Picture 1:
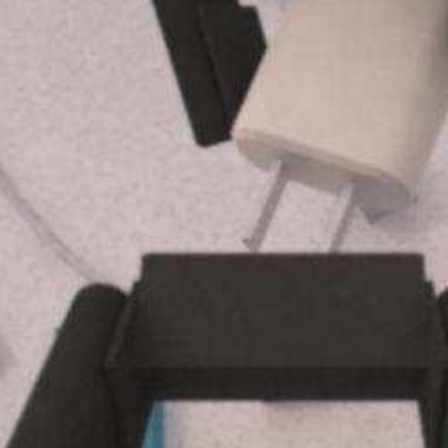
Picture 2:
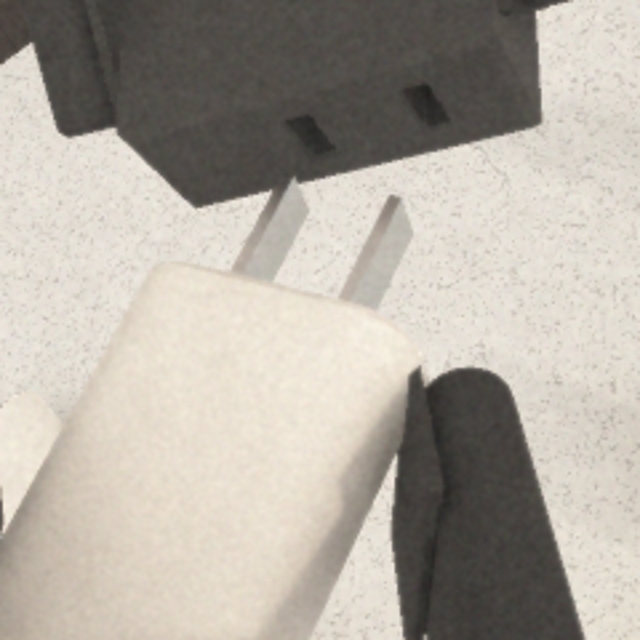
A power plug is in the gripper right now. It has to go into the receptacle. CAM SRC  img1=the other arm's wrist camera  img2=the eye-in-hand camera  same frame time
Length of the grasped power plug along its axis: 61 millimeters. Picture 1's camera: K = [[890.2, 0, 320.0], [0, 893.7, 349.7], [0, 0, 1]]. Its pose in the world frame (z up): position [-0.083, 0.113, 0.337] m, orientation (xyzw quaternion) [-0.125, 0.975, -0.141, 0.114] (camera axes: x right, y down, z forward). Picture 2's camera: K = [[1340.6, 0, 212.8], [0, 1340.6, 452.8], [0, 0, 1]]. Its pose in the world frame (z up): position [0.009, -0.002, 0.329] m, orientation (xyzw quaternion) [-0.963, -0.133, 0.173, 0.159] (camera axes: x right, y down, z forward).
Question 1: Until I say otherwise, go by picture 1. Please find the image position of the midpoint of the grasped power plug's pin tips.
(284, 259)
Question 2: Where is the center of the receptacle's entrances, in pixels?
(254, 273)
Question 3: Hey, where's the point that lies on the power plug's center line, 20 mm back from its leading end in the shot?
(329, 150)
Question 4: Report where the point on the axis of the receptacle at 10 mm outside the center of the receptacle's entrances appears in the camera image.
(256, 215)
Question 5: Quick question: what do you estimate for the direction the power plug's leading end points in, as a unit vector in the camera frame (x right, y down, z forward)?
[-0.37, 0.92, -0.14]
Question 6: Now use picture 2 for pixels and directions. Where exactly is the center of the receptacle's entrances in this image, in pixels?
(367, 124)
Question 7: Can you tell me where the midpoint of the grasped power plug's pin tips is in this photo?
(349, 200)
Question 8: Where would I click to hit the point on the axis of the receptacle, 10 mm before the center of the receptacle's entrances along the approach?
(368, 209)
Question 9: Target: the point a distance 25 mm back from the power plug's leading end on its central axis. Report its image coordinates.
(248, 398)
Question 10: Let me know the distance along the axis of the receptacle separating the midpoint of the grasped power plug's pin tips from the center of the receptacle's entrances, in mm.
5.0
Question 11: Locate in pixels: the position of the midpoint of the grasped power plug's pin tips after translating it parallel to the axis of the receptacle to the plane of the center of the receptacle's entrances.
(349, 159)
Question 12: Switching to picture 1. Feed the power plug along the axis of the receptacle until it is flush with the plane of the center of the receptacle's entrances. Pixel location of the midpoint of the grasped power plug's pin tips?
(283, 288)
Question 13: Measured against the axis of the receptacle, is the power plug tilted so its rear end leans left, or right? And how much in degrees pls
21° right
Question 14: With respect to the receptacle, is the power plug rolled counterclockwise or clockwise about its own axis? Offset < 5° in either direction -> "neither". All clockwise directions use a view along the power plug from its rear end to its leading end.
Clockwise
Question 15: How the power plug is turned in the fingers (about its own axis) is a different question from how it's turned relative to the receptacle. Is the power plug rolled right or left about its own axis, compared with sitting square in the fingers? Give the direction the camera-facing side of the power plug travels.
Right
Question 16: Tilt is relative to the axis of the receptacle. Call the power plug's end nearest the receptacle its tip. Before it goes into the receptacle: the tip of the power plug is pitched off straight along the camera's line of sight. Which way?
Away from the lens
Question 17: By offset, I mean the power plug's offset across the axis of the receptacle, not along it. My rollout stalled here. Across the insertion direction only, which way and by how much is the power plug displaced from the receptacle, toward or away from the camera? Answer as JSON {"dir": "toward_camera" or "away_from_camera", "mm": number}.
{"dir": "away_from_camera", "mm": 5.3}
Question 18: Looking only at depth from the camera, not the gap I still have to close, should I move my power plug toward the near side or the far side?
Toward the near side.
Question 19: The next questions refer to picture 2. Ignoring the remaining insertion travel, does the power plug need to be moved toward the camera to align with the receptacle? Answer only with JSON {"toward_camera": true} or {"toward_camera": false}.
{"toward_camera": true}
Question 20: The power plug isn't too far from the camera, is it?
Yes, it is.
